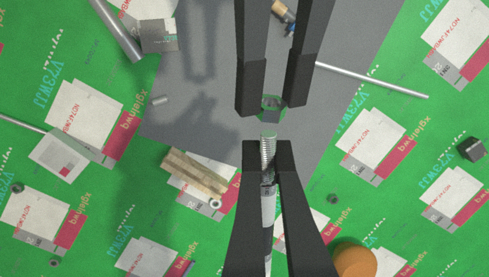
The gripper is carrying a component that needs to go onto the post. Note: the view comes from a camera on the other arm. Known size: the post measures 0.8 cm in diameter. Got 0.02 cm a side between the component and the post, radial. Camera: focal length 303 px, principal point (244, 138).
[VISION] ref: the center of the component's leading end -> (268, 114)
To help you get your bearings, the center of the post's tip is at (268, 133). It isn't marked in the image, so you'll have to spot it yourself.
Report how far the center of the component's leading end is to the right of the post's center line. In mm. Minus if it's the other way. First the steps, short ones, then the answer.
Leading end at (268, 114), post at (268, 133)
Gap along the axis ≈ 11.3 mm
Pushed straight on, it lands at (267, 136)
Its miss has a component of 1.0 px left
Scale that way ≈ 2.13 px/mm
Offset = 1.0 / 2.13 = 0.5 mm
=> -0.5

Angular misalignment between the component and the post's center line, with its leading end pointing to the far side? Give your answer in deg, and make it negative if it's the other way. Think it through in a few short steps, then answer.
Leading end at (268, 114)
10 mm back along its center line: (272, 95)
If it were straight, that would be at (269, 94)
The difference has a component of 0.8 px to the near side
At about 0.99 px/mm, that's 0.8 / 0.99 = 0.8 mm
Its back end leans asin(0.8 / 10) = 5° that way, so its leading end points to the far side
=> +5

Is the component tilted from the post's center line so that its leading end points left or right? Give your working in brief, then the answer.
Leading end at (268, 114)
10 mm back along its center line: (272, 95)
If it were straight, that would be at (269, 94)
The difference has a component of 3.5 px right
At about 2.34 px/mm, that's 3.5 / 2.34 = 1.5 mm
Its back end leans asin(1.5 / 10) = 9° that way, so its leading end points left
=> left

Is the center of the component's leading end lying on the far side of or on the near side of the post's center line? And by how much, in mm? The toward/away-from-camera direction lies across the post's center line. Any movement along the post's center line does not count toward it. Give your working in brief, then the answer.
Leading end at (268, 114), post at (268, 133)
Gap along the axis ≈ 11.3 mm
Pushed straight on, it lands at (267, 136)
Its miss has a component of 2.8 px to the near side
Scale that way ≈ 1.13 px/mm
Offset = 2.8 / 1.13 = 2.5 mm
=> 2.5 mm to the near side

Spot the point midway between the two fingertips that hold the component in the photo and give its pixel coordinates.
(270, 107)

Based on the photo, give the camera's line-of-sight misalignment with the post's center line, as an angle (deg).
58

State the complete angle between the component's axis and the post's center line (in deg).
10
